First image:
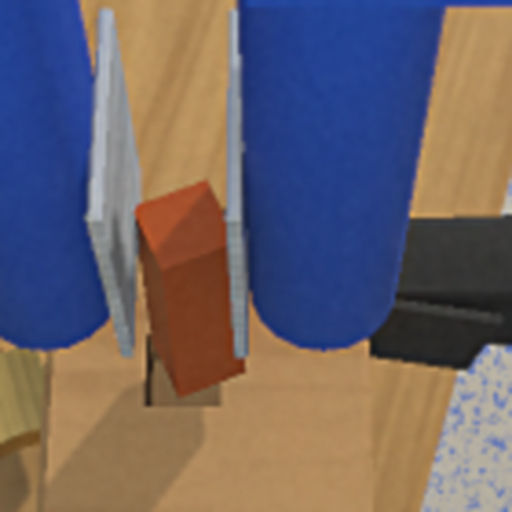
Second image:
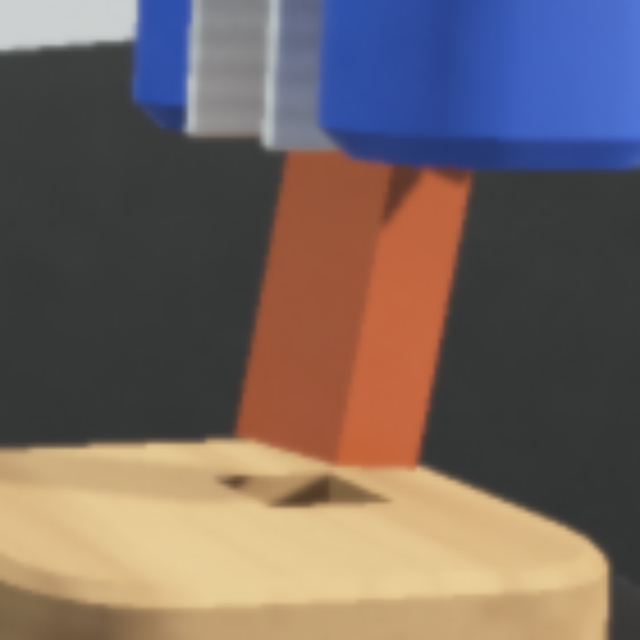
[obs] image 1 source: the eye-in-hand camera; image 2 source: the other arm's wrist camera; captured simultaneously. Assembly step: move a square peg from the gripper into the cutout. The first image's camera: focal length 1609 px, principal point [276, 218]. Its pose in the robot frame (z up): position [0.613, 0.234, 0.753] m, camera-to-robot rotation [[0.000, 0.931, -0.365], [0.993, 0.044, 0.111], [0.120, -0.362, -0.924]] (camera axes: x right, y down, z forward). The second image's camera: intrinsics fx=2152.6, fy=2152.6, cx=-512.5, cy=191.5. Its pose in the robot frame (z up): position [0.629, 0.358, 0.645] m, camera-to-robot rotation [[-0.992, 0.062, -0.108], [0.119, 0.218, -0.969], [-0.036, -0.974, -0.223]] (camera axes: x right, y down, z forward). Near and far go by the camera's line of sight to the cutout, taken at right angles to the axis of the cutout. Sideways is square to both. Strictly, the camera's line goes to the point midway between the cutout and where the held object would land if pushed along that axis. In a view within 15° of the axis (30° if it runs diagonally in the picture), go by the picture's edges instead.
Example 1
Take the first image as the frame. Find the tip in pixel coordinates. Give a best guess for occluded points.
[198, 356]
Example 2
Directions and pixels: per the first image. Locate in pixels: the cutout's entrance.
[184, 369]
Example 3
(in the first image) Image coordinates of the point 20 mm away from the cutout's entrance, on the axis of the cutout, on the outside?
[172, 300]
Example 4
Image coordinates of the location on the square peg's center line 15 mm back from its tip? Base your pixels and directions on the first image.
[190, 278]
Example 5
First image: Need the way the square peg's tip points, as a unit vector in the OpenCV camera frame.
[0.01, 0.55, 0.84]
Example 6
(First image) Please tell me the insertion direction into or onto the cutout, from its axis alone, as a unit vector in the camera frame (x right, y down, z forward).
[0.00, 0.40, 0.92]
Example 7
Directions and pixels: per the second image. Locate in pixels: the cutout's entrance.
[301, 489]
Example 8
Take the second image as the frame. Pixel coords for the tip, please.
[324, 453]
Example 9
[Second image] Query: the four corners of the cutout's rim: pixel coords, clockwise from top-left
[211, 477], [329, 472], [395, 502], [270, 508]
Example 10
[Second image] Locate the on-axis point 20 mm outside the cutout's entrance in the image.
[309, 156]
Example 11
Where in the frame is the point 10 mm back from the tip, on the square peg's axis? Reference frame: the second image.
[355, 286]
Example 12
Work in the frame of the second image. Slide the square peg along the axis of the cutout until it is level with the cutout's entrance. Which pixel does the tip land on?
[323, 495]
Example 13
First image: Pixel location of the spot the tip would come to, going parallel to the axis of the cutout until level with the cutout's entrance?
[199, 364]
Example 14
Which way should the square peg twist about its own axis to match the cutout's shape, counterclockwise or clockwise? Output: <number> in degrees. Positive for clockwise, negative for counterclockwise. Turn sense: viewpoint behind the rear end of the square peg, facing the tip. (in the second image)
24
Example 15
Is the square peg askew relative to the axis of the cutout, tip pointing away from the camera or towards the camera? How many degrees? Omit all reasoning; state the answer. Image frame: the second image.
5° towards
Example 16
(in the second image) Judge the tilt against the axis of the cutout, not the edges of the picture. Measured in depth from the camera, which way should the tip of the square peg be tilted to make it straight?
Away from the camera
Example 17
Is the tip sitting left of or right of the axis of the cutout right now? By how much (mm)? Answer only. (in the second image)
1.2 mm right
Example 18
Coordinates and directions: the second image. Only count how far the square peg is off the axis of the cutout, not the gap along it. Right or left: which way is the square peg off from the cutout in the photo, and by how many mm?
Right, 1.2 mm
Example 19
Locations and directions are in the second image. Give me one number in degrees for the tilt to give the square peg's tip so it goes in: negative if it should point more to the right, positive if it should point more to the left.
-8°
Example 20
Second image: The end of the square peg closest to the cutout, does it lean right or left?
It leans left.
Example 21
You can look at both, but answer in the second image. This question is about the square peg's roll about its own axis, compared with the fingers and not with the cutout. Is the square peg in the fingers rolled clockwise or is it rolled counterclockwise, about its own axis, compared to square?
counterclockwise
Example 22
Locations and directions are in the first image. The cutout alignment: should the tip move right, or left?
left
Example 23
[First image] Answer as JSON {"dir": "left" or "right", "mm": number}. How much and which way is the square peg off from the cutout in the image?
{"dir": "right", "mm": 1.7}
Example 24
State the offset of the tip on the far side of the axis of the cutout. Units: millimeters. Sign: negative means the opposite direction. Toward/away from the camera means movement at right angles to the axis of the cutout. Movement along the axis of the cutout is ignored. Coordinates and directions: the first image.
0.3
